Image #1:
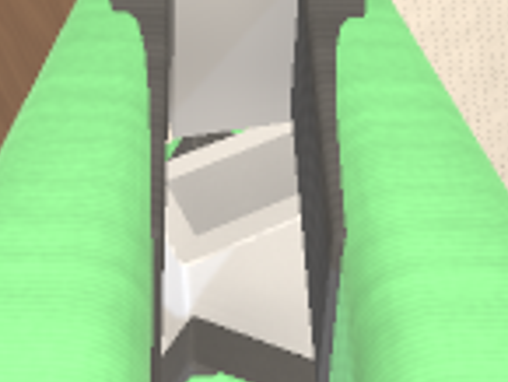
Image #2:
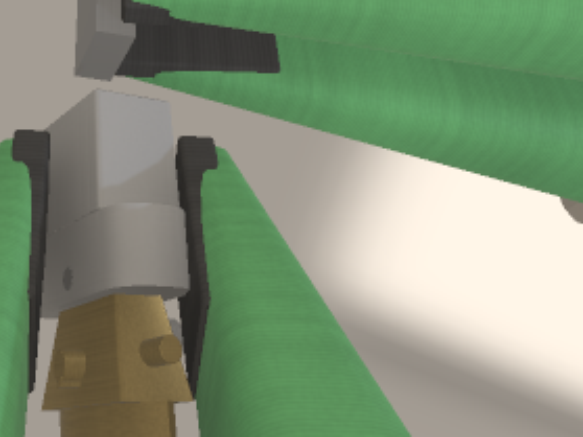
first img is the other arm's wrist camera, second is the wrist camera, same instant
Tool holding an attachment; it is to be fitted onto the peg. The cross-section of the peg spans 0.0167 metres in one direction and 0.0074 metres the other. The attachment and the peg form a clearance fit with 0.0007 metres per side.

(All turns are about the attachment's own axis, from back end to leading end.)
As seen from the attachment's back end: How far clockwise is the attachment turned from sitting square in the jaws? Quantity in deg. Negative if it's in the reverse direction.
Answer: 25
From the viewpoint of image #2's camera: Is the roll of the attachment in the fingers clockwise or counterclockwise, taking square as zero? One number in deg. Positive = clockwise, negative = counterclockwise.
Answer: 25
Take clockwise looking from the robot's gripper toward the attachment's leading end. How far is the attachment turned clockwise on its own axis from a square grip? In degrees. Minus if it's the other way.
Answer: 25
